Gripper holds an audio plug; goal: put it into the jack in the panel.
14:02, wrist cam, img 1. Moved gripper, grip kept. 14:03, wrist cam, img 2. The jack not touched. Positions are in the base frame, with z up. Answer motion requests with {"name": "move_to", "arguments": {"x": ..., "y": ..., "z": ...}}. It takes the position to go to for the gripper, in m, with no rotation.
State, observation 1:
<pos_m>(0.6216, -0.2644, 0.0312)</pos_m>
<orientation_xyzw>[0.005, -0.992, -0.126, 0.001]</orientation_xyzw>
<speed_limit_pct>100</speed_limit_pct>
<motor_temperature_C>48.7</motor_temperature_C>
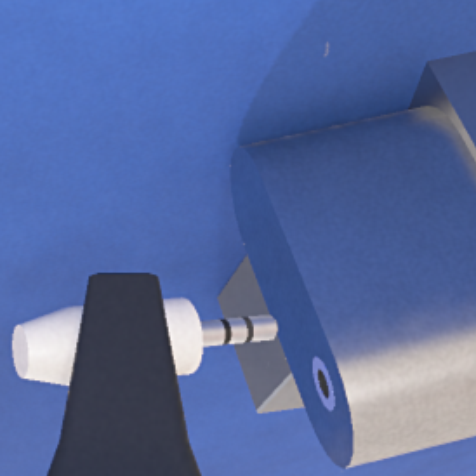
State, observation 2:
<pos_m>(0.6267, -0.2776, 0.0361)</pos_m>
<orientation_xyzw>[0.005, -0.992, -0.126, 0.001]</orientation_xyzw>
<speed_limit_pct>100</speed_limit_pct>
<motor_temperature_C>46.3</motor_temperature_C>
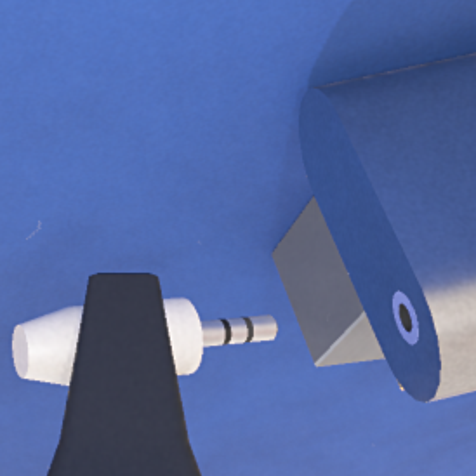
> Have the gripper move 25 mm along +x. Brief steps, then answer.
Now at (0.6267, -0.2776, 0.0361)
Move by (0.0250, 0.0000, 0.0000)
x: 0.6267 + 0.0250 = 0.6517
y: -0.2776 + 0.0000 = -0.2776
z: 0.0361 + 0.0000 = 0.0361
=> {"name": "move_to", "arguments": {"x": 0.6517, "y": -0.2776, "z": 0.0361}}

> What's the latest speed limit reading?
100%

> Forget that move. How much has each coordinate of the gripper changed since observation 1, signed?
(0.0051, -0.0132, 0.0049)

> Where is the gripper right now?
(0.6267, -0.2776, 0.0361)
